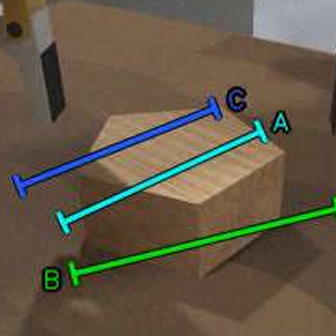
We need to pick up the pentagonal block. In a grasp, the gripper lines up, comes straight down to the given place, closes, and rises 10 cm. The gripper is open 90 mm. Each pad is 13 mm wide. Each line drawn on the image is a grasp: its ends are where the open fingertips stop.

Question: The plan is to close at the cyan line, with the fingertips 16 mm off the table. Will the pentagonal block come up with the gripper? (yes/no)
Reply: yes
